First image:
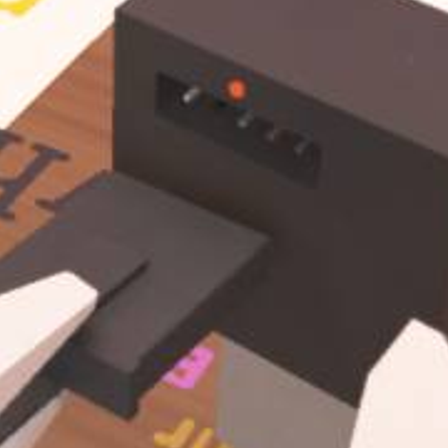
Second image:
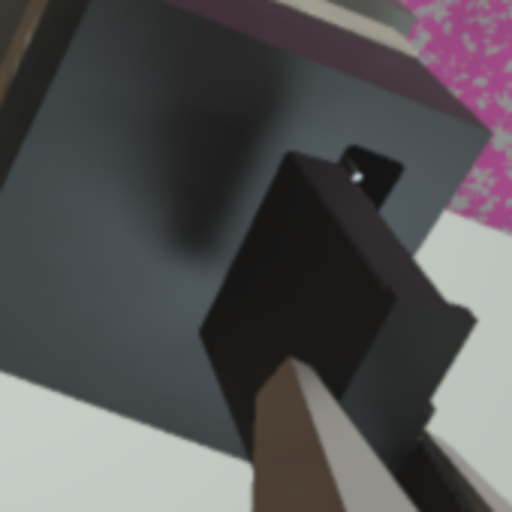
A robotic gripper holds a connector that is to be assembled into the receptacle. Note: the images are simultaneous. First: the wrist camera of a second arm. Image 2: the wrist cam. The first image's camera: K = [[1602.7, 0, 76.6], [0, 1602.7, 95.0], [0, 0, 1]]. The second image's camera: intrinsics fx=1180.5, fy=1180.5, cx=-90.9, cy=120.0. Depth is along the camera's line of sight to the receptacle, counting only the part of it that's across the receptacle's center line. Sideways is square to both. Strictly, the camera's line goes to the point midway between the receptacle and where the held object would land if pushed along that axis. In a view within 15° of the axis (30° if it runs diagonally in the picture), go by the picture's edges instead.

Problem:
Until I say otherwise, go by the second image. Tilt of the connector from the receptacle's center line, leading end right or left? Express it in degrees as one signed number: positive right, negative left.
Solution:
-2.4
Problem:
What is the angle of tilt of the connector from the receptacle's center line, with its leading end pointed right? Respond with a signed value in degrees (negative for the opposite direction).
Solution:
-2.4
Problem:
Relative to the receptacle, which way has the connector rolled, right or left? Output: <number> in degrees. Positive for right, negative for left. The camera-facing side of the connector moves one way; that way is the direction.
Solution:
-4.0
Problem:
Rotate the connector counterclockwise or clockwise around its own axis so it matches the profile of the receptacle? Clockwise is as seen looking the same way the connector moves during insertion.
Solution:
clockwise
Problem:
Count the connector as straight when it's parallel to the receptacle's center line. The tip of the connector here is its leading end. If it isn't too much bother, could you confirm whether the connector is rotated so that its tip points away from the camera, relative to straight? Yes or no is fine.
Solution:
No
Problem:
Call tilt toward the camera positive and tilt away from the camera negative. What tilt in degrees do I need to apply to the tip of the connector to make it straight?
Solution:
-3.2°
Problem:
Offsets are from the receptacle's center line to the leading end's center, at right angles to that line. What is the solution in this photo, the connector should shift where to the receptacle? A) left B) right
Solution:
B
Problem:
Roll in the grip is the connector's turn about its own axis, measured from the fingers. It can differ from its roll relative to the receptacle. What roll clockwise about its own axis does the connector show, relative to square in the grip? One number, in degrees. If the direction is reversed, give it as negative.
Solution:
-13.7
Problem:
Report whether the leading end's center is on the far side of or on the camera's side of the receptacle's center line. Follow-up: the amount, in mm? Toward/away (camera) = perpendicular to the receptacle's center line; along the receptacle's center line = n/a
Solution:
7.4 mm to the camera's side
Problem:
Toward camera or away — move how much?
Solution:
7.4 mm away from the camera.
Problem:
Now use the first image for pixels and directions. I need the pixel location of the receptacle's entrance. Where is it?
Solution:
[234, 129]
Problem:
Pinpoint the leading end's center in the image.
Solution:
[189, 223]
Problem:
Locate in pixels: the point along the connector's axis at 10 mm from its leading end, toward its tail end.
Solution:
[142, 263]
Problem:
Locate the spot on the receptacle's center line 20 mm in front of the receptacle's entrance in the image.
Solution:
[139, 214]
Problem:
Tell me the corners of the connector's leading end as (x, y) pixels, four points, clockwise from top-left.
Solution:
[113, 168], [272, 237], [269, 280], [113, 210]
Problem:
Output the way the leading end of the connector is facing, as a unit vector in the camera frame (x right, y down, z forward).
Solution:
[0.62, -0.43, 0.66]
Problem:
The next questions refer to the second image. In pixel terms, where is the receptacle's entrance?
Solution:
[324, 243]
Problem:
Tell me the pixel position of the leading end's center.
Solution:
[268, 252]
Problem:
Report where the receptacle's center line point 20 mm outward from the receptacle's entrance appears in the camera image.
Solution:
[377, 339]
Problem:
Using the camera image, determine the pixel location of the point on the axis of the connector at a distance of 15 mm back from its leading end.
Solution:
[312, 331]
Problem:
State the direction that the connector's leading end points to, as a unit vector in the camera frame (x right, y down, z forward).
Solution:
[0.00, -0.41, 0.91]
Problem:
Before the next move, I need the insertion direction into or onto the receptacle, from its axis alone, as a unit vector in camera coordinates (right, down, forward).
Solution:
[0.06, -0.38, 0.92]
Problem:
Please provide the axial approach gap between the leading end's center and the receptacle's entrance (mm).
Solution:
9.0
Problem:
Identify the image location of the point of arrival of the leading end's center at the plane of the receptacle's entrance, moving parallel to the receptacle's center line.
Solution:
[250, 214]
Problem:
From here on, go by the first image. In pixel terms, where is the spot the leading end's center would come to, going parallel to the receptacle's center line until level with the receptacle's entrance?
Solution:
[230, 186]
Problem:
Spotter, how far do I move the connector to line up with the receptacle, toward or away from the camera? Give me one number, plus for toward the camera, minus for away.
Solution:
+8.0 mm
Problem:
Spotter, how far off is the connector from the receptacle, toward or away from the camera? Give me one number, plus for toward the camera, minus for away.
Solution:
-8.0 mm
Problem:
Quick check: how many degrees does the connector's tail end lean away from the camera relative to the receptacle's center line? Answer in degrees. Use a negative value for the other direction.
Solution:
-3.5
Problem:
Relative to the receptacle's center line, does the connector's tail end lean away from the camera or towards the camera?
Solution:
towards
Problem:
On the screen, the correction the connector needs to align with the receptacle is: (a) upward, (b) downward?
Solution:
(a) upward
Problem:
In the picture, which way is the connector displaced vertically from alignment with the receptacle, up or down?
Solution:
Down
